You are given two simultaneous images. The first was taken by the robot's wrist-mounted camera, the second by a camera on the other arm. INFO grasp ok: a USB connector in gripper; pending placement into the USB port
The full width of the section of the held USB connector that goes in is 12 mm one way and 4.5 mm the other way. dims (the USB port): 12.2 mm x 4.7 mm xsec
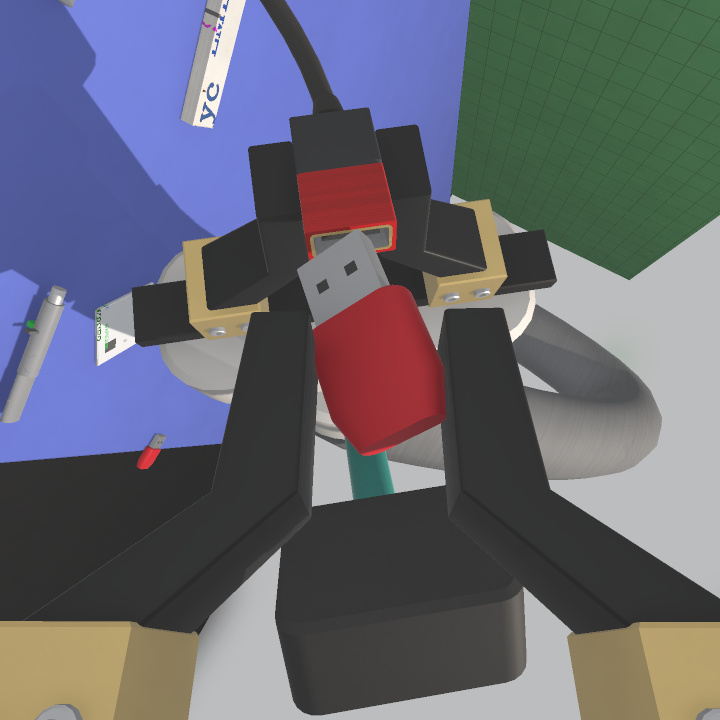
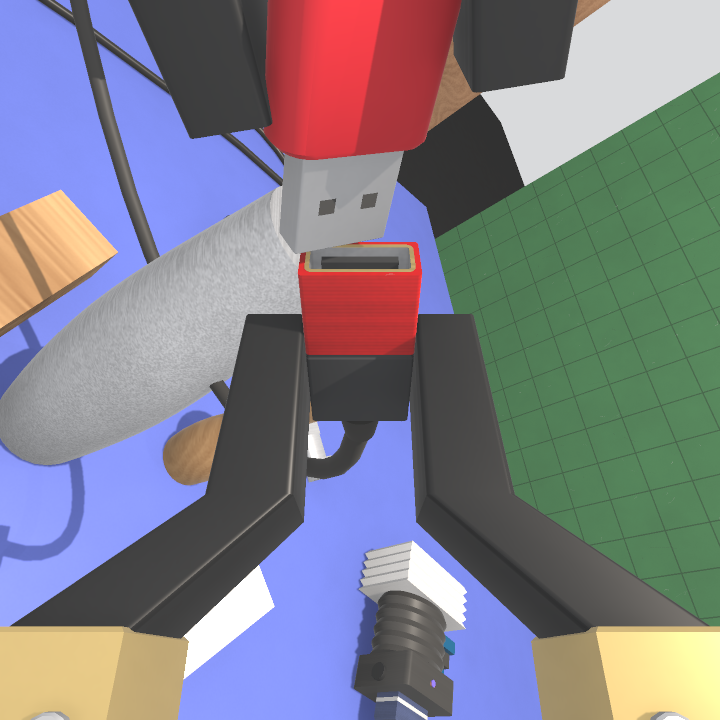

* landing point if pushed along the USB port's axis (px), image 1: (331, 241)
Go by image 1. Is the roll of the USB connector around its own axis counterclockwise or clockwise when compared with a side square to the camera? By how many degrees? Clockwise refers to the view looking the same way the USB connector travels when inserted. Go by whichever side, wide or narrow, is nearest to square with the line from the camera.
21° counterclockwise
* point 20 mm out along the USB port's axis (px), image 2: (359, 80)
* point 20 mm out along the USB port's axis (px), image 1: (371, 348)
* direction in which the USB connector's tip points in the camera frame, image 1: [-0.32, -0.86, 0.41]
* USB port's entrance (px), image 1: (351, 241)
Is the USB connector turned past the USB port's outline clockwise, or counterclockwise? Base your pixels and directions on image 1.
counterclockwise
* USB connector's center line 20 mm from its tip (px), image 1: (374, 362)
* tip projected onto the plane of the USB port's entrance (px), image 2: (333, 254)
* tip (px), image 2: (332, 235)
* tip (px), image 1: (333, 254)
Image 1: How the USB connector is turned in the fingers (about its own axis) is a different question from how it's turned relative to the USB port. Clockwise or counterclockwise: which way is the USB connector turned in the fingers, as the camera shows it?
counterclockwise
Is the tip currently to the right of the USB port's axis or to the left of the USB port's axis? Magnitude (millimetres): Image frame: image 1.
3.3 mm left
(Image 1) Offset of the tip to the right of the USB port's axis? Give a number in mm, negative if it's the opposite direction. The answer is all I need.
-3.3
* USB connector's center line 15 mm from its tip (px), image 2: (352, 108)
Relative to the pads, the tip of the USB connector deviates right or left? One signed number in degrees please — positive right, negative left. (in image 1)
-18
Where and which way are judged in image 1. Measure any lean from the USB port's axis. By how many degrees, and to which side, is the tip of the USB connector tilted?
10° to the left
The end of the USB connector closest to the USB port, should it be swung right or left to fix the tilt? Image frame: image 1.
It should be swung right.
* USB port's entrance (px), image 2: (359, 258)
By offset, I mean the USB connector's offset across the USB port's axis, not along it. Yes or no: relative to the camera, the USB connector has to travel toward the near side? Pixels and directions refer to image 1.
No
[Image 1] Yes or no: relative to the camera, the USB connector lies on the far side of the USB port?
No
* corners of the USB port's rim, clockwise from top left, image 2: (311, 247), (408, 247), (411, 269), (308, 269)
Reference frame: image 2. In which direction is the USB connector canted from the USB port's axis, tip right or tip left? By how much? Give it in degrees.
10° left
